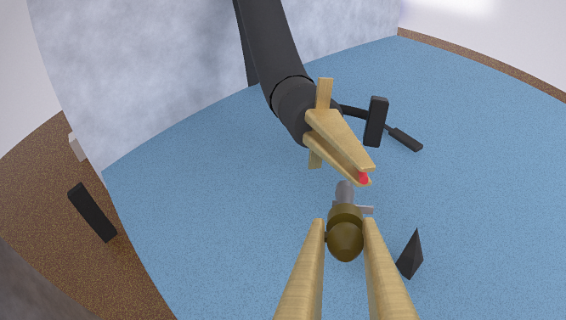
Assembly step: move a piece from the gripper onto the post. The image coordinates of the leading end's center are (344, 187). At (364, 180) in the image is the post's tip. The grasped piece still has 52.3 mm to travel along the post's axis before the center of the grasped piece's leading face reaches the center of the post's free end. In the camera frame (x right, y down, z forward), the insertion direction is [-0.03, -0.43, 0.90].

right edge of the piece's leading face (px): (353, 186)
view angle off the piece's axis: 28°
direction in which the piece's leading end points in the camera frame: [-0.02, -0.47, 0.88]
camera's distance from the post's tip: 23.2 cm
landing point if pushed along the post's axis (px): (343, 160)
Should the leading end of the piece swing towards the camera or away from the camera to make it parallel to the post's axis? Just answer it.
away
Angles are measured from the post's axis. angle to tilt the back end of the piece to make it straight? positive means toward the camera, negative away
+3°
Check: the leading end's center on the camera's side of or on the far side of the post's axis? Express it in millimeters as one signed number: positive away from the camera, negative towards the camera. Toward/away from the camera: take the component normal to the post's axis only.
-19.9
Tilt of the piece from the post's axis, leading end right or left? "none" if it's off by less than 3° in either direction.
none
